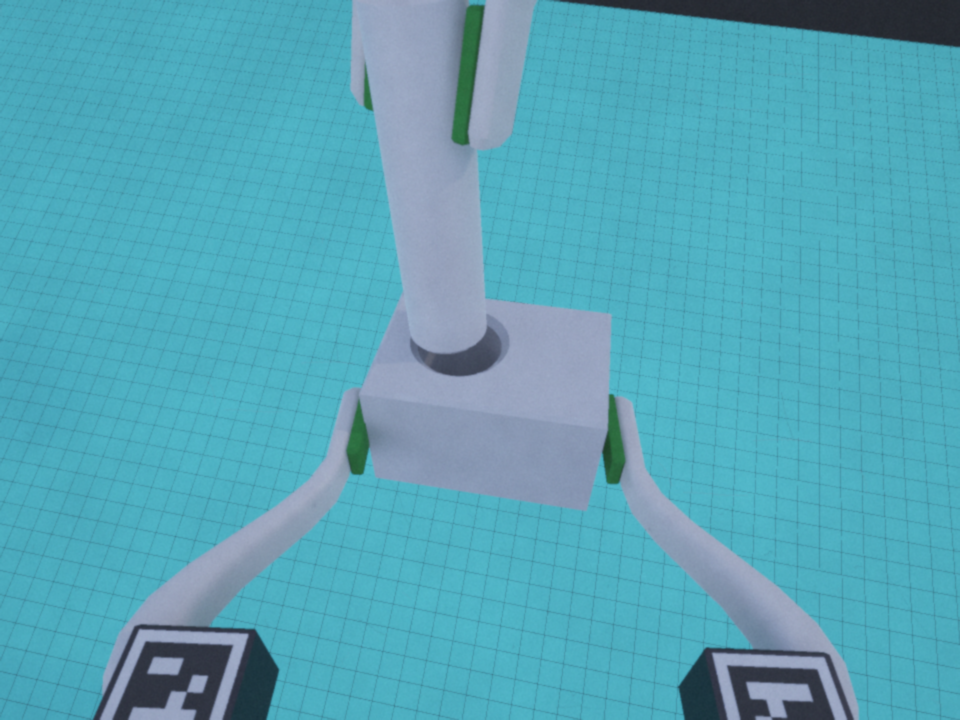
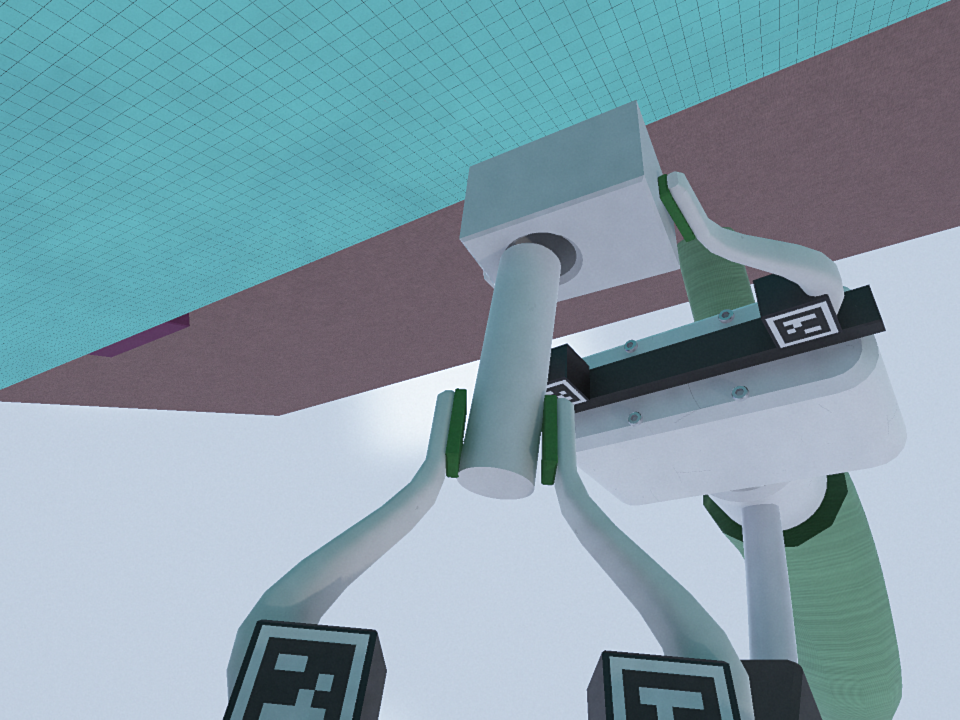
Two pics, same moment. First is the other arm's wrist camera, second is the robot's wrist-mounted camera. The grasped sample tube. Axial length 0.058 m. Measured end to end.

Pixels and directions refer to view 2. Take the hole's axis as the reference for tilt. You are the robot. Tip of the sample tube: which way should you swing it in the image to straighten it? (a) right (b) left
b
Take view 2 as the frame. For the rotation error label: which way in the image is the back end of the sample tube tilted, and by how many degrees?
Left, 5°
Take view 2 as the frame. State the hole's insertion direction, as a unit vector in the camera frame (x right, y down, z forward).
[0.08, -0.83, 0.55]
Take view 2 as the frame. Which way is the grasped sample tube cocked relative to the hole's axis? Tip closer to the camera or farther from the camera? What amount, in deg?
Farther, 1°
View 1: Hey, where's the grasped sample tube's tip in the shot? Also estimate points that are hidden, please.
[448, 331]
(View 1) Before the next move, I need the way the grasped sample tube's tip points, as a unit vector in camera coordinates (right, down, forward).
[0.05, 0.74, 0.67]
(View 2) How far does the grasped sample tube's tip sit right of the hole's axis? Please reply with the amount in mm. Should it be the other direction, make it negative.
-3
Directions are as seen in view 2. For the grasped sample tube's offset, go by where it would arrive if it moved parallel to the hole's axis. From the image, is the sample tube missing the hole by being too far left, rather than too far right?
Yes
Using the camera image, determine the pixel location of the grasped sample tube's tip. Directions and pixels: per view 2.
[530, 262]
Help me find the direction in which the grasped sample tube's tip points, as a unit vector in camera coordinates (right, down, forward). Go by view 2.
[0.16, -0.82, 0.55]
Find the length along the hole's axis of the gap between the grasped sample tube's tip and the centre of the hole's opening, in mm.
1 mm
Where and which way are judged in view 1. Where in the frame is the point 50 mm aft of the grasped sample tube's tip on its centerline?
[419, 59]
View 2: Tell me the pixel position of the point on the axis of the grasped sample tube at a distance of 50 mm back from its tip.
[501, 445]
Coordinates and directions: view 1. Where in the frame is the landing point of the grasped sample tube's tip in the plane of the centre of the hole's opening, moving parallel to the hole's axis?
[448, 334]
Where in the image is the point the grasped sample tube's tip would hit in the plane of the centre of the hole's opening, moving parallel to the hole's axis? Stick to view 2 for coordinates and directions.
[530, 260]
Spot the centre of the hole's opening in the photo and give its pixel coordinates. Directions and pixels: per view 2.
[542, 261]
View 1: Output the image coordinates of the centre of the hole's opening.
[459, 340]
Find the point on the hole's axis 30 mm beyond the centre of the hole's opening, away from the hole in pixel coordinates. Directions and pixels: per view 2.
[538, 363]
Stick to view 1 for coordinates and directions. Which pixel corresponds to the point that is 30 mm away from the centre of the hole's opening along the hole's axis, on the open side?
[457, 204]
